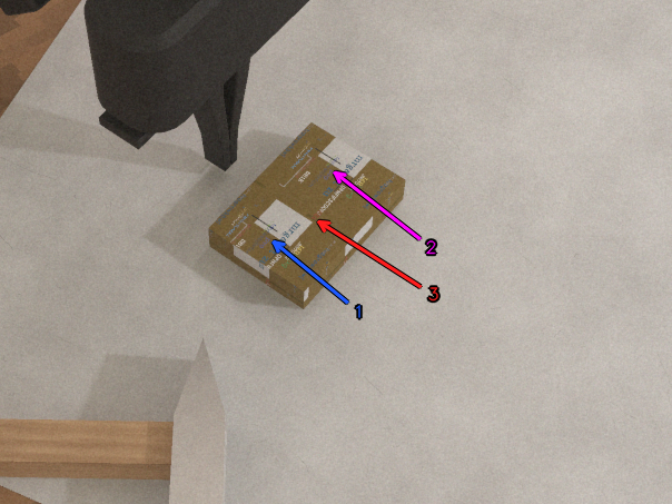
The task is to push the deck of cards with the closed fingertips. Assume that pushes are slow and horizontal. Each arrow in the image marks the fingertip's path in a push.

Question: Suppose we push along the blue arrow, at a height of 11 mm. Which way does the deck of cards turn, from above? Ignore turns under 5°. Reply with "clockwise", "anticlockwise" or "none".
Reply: clockwise
